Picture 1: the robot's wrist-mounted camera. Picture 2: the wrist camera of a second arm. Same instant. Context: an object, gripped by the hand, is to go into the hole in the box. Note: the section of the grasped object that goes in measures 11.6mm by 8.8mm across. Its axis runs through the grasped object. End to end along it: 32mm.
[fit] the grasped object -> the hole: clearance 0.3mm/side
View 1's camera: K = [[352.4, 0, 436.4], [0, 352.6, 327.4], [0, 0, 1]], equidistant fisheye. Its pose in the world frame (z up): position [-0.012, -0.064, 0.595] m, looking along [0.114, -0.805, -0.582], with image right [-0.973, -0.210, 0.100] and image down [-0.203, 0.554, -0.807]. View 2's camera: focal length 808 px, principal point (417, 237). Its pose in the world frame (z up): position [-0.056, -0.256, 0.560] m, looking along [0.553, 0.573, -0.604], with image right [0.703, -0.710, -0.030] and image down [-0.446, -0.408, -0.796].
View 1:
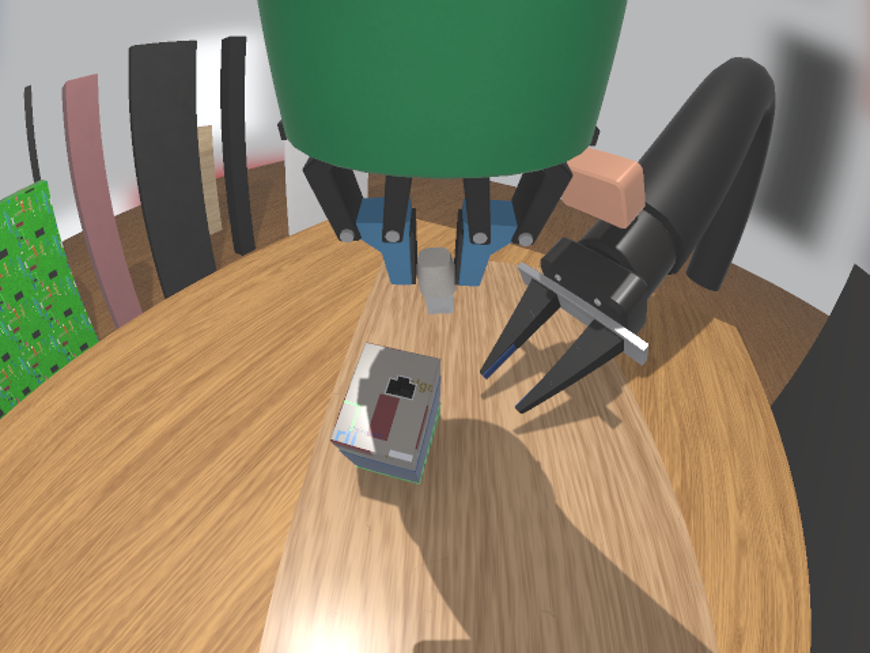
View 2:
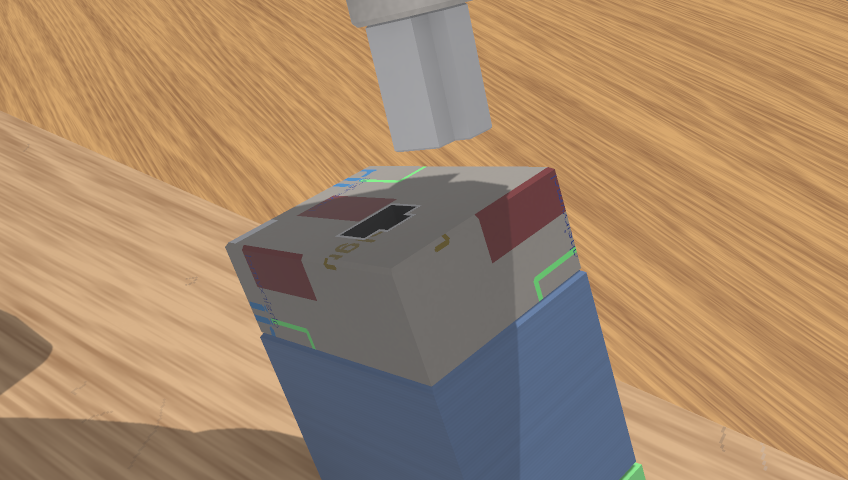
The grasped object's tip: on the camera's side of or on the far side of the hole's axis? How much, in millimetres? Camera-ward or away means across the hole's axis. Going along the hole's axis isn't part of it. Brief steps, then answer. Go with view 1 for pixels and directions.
View 1: leading end at (441, 308), hole at (400, 388)
View 2: leading end at (444, 137), hole at (378, 220)
Let g be the gap along the axis, d the offset away from view 1's camera, and s the offset to the right in view 1
s ≈ 20.2 mm
In view 1 it looks 31.5 mm out along the axis: 0.39 g + 0.91 d - 0.15 s = 31.5
In view 2 it looks 6.9 mm out along the axis: 0.95 g - 0.19 d - 0.24 s = 6.9
Solving: g = 18.4 mm, d = 30.1 mm
=> far side, 30.1 mm
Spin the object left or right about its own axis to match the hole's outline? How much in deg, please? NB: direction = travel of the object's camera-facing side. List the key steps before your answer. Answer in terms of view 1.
Across its leading end, its midline runs from (428, 308) to (454, 307)
Matched to the hole, that would run from (428, 306) to (453, 309)
So it's rolled about 13° right
=> left, 13 degrees
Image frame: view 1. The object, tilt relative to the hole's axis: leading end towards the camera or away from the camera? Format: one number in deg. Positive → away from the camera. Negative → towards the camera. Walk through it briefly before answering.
If it were straight, the object would be seen about 35° from end-on
It's seen about 37° from end-on
Its tail end leans 37 - 35 = 2° away from the camera, so its leading end points towards the camera
=> -2
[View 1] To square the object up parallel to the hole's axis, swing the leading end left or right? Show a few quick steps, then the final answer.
Leading end at (441, 308)
30 mm back along its center line: (434, 261)
If it were straight, that would be at (442, 262)
The difference has a component of 8.1 px left
At about 2.61 px/mm, that's 8.1 / 2.61 = 3.1 mm
Its tail end leans asin(3.1 / 30) = 6° that way, so its leading end points right
=> left
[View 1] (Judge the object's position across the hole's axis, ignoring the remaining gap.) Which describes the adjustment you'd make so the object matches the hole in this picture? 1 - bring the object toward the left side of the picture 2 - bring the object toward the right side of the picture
1
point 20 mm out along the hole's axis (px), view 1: (396, 369)
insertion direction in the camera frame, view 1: [-0.01, 0.53, 0.85]
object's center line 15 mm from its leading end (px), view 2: (416, 13)
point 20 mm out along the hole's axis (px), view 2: (339, 109)
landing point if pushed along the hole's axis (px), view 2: (485, 269)
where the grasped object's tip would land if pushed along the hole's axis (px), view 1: (440, 329)
